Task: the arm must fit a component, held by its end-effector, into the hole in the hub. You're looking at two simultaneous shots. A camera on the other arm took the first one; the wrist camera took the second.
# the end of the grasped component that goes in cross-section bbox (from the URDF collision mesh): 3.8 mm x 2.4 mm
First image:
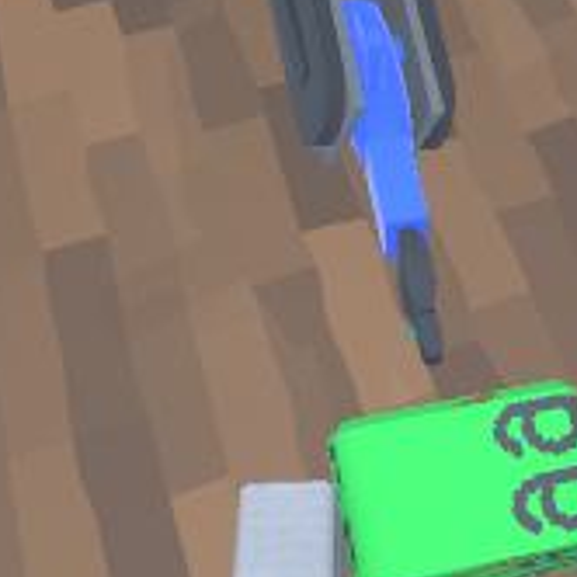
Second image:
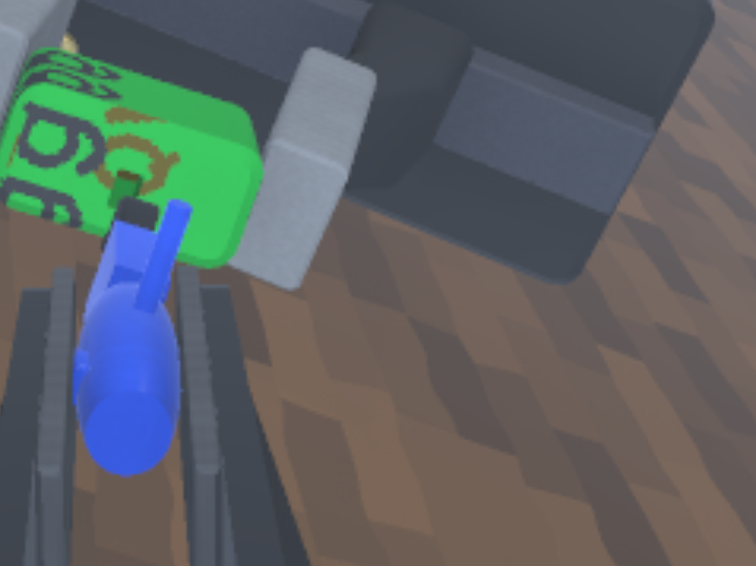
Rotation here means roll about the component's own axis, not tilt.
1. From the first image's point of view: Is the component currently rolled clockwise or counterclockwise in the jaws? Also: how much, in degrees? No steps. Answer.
counterclockwise, 19°

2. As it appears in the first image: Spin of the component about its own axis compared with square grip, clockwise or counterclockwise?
counterclockwise

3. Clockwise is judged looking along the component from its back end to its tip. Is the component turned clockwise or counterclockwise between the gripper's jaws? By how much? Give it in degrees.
clockwise, 19°
